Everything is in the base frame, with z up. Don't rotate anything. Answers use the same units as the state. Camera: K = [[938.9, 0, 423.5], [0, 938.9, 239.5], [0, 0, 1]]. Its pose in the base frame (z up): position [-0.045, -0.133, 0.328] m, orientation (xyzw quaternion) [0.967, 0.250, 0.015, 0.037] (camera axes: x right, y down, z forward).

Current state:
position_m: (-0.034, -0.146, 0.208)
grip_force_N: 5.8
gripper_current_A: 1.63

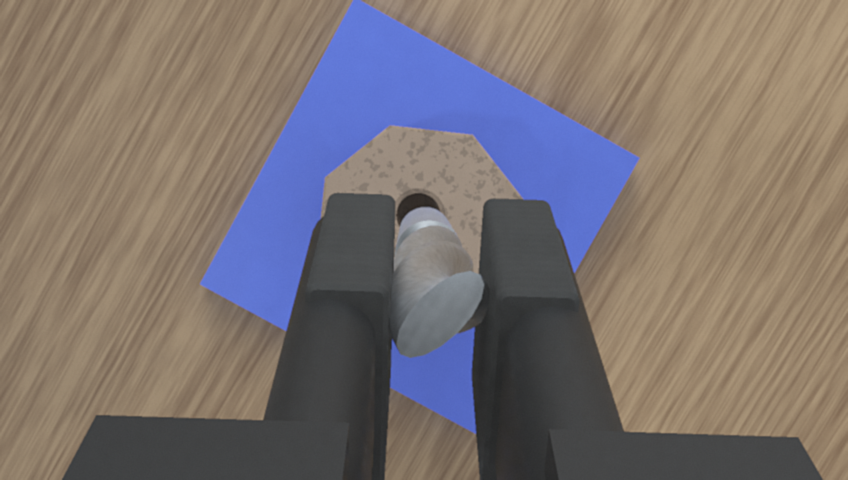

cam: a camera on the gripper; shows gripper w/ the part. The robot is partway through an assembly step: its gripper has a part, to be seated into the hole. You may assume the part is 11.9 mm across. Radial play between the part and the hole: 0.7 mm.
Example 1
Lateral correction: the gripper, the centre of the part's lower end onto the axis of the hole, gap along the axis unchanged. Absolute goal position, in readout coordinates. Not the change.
(-0.035, -0.146, 0.208)

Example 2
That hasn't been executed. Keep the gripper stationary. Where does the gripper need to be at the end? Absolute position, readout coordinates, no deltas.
(-0.034, -0.146, 0.208)
